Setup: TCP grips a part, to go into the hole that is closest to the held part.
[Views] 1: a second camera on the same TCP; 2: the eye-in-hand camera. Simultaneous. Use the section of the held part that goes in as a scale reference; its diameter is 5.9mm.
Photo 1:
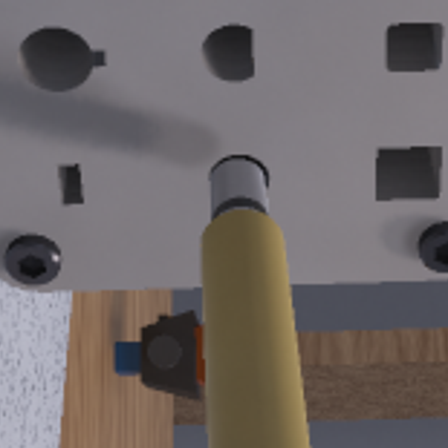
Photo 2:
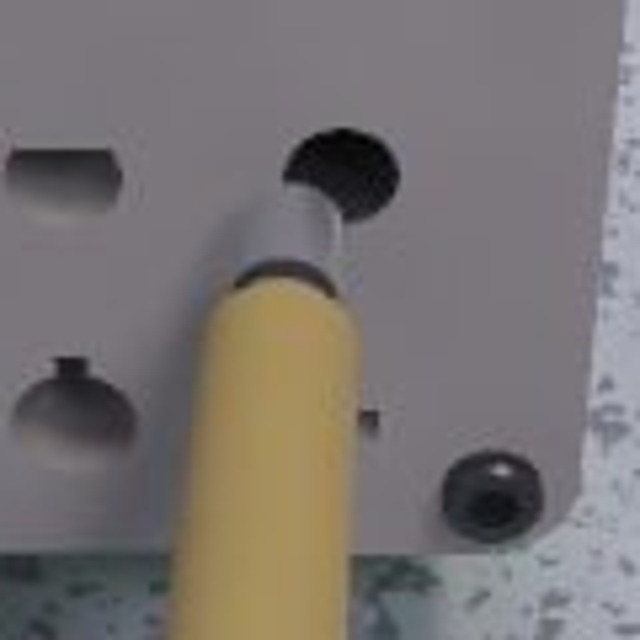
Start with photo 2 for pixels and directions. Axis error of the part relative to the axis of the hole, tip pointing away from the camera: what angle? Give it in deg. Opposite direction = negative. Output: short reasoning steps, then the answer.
If it were straight, the part would be seen about 35° from end-on
It's seen about 34° from end-on
Its rear end leans 35 - 34 = 1° nearer to the camera, so its tip points further from the camera
Answer: 1
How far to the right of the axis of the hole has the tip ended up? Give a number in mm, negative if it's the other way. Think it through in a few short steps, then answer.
Tip at (291, 224), hole at (341, 177)
Gap along the axis ≈ 4.4 mm
Pushed straight in, it lands at (290, 180)
Its miss has a component of 51.3 px to the left
Scale that way ≈ 17.32 px/mm
Offset = 51.3 / 17.32 = 3.0 mm
Answer: -3.0
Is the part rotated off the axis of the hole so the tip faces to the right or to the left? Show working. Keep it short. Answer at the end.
Tip at (291, 224)
30 mm back along its center line: (261, 572)
If it were straight, that would be at (301, 589)
The difference has a component of 39.0 px to the left
At about 21.08 px/mm, that's 39.0 / 21.08 = 1.9 mm
Its rear end leans asin(1.9 / 30) = 4° that way, so its tip points to the right
Answer: Right
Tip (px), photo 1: (237, 181)
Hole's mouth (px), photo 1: (239, 179)
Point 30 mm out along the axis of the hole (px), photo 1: (243, 366)
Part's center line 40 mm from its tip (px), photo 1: (258, 436)
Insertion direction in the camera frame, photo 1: [0.00, -0.57, 0.82]
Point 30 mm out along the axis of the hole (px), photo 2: (360, 524)
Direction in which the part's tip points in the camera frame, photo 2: [0.11, -0.56, 0.82]
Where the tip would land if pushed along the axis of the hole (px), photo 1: (236, 157)
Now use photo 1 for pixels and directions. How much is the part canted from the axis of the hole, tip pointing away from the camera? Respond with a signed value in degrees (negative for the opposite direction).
4
